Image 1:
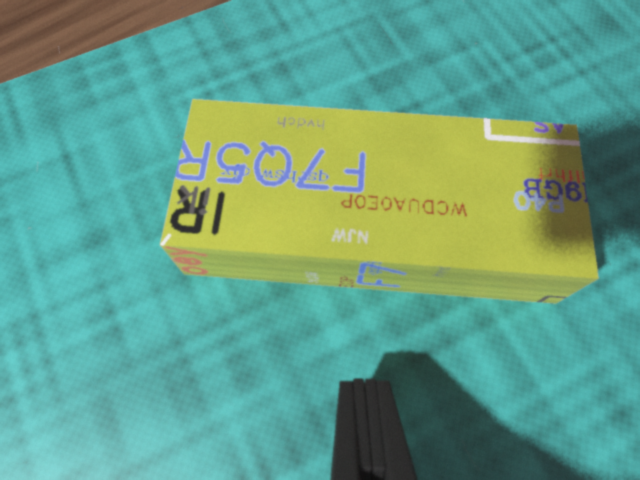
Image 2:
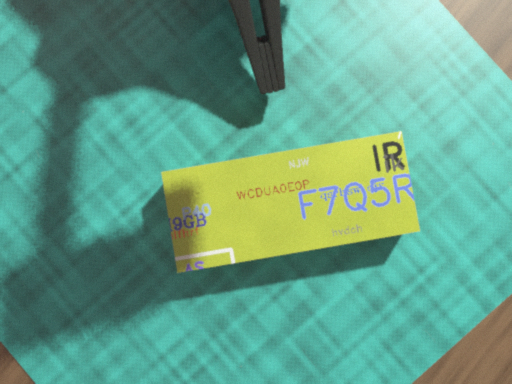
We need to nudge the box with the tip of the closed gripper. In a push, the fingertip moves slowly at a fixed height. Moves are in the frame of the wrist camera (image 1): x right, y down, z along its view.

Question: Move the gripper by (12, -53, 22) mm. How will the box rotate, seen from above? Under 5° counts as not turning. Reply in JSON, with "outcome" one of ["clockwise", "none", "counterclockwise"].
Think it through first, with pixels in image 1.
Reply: The push goes from (363, 394) to (400, 183).
In image 1, it goes mostly up.
The center of mass is at (374, 201). Projected to the push's height, it's at (375, 197).
The push's line passes right of the center of mass.
Pushing up, right of the center of mass, turns it counterclockwise.
Answer: {"outcome": "counterclockwise"}
